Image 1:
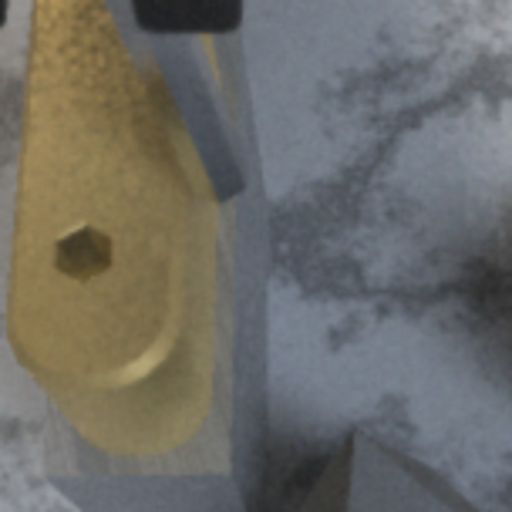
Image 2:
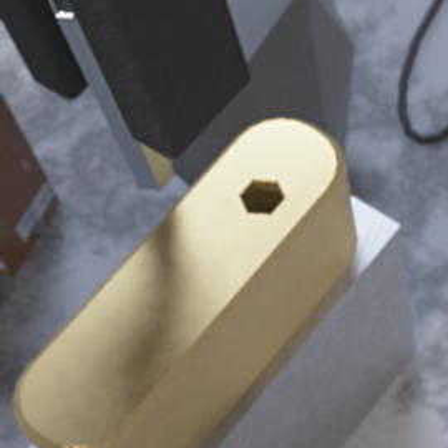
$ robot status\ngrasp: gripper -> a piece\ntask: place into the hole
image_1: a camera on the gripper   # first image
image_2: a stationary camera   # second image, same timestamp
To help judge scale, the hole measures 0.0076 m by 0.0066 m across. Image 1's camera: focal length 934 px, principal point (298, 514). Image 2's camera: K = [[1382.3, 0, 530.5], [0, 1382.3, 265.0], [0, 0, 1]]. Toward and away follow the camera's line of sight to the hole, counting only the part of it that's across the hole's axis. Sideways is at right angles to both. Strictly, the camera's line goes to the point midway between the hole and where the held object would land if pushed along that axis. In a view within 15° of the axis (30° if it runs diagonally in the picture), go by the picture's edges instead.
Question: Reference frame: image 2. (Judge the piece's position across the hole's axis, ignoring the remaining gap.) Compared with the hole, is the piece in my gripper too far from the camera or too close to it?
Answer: It's too far from the camera.
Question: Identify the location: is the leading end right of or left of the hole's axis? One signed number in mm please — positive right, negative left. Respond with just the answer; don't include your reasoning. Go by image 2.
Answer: -16
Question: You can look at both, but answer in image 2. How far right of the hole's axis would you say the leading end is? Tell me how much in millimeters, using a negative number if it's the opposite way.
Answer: -16
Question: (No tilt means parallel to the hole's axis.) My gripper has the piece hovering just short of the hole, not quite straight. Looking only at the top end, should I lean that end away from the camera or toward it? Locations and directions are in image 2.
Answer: Away from the camera.
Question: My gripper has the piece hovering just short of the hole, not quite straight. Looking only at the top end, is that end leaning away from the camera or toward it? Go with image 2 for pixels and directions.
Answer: Toward the camera.
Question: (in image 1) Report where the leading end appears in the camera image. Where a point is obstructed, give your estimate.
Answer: (222, 182)
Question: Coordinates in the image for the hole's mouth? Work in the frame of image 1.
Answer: (83, 252)
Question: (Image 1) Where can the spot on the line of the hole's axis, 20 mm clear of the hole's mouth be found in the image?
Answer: (26, 147)
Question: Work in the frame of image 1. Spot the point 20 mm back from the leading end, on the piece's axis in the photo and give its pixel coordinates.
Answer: (165, 46)
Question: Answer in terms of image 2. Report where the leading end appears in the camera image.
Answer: (153, 173)
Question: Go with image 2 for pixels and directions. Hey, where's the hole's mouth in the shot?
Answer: (262, 196)
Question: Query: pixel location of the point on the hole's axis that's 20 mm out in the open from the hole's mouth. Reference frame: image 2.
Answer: (242, 130)
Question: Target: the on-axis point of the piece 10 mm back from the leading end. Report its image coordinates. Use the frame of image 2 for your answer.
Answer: (143, 150)
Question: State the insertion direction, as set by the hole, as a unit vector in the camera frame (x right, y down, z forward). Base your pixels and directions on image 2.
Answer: [-0.02, 0.47, 0.88]
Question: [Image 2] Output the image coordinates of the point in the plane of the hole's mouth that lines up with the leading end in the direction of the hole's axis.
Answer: (156, 180)
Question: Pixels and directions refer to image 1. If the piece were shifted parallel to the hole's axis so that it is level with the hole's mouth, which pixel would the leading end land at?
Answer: (225, 192)
